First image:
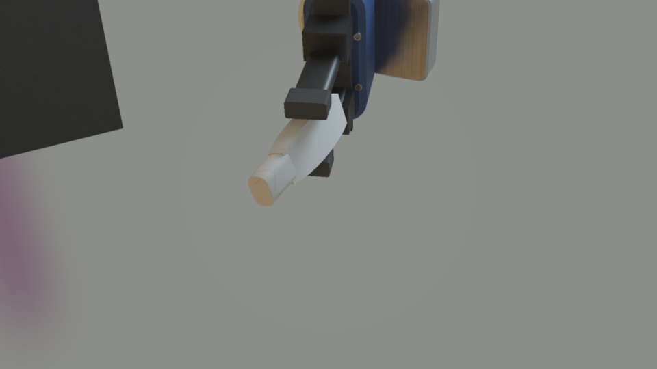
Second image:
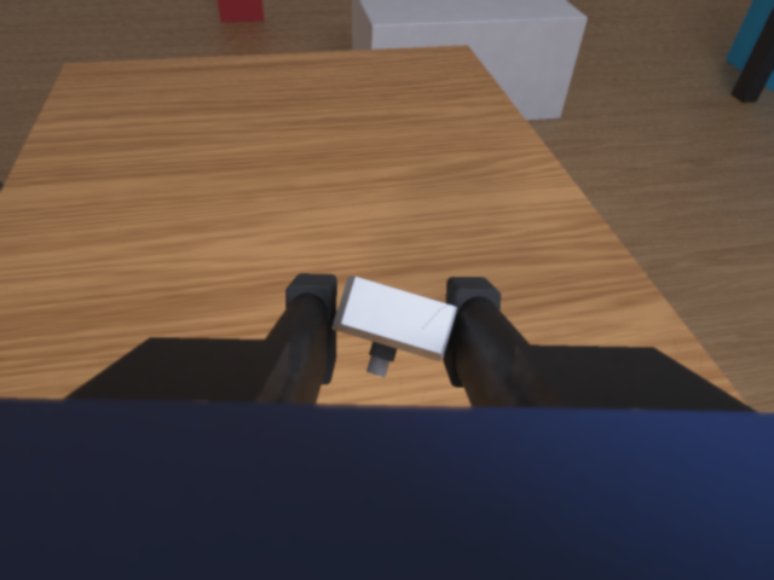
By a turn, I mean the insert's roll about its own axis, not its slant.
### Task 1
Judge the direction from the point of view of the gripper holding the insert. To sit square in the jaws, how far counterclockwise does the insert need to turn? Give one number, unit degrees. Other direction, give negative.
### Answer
16
